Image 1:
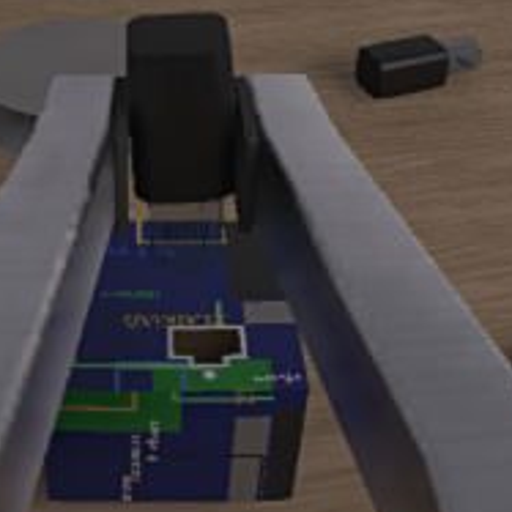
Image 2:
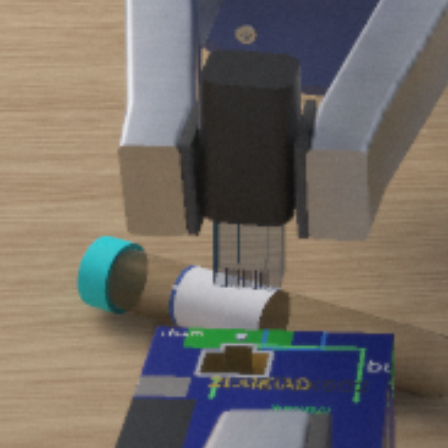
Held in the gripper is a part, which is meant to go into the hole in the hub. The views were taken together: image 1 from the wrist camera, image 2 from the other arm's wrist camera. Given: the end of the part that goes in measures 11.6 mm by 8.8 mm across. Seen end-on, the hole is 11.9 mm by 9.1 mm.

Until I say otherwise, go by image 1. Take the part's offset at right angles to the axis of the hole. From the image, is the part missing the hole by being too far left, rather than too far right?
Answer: Yes

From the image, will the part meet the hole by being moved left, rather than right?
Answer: No

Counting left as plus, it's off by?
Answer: 4.0 mm

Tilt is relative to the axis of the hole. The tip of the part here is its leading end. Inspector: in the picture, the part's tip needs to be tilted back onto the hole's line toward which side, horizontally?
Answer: Left
